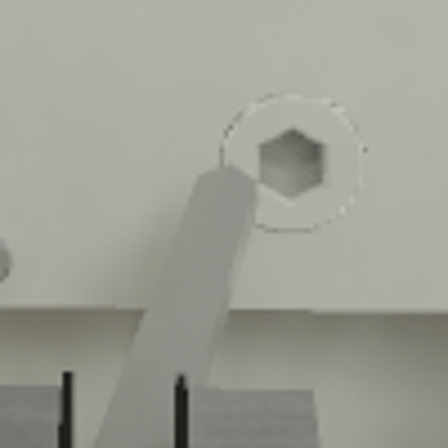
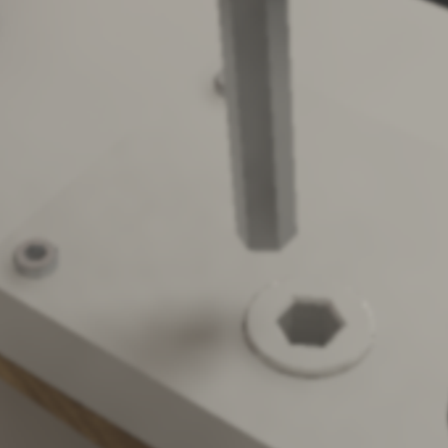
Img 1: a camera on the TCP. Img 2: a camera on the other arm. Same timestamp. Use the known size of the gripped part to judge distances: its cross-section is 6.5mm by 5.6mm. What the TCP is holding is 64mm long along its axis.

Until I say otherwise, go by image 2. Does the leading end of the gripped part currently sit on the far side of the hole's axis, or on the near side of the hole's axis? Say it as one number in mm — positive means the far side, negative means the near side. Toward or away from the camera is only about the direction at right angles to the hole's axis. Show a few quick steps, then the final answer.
Image 2: tip at [266, 236], hole at [308, 321]
Image 1: tip at [227, 194], hole at [291, 166]
Let g be the gap along the axis, d the offset away from image 2's camera, and s the offset to the right in image 2
s ≈ -5.2 mm
In image 2 it looks 8.5 mm out along the axis: 0.67 g + 0.75 d + 0.02 s = 8.5
In image 1 it looks 1.8 mm out along the axis: 0.34 g - 0.86 d - 0.37 s = 1.8
Solving: g = 8.8 mm, d = 3.6 mm
Answer: +3.6
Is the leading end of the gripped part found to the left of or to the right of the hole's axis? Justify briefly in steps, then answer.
Tip at [266, 236], hole at [308, 321]
Gap along the axis ≈ 8.8 mm
Pushed straight in, it lands at [263, 293]
Its miss has a component of 47.7 px left
Scale that way ≈ 9.2 px/mm
Offset = 47.7 / 9.2 = 5.2 mm
Answer: left
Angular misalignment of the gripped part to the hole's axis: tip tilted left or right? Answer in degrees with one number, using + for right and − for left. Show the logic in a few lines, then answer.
Tip at [266, 236]
20 mm back along its center line: [257, 76]
If it were straight, that would be at [276, 85]
The difference has a component of 20.1 px left
At about 10.61 px/mm, that's 20.1 / 10.61 = 1.9 mm
Its rear end leans asin(1.9 / 20) = 5° that way, so its tip points right
Answer: +5
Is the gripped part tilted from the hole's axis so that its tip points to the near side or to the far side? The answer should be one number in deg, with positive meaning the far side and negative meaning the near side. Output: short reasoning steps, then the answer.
Tip at [266, 236]
20 mm back along its center line: [257, 76]
If it were straight, that would be at [276, 85]
The difference has a component of 9.3 px to the far side
At about 6.76 px/mm, that's 9.3 / 6.76 = 1.4 mm
Its rear end leans asin(1.4 / 20) = 4° that way, so its tip points to the near side
Answer: -4
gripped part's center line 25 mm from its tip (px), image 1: [192, 298]
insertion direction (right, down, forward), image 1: [0.05, -0.50, 0.87]
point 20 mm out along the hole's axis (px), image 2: [322, 184]
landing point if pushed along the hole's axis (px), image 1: [227, 162]
